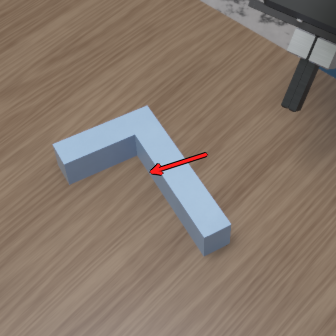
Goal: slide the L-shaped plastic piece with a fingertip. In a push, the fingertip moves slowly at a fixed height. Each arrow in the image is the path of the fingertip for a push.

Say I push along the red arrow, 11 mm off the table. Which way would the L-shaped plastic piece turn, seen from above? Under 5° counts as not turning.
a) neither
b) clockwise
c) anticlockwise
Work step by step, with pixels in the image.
The push goes from [205, 154] to [152, 171].
In the image, it goes mostly left.
The center of mass is at [149, 168].
The push's line passes through the center of mass.
Pushing left, through the center of mass, slides it with almost no turn.
Answer: a
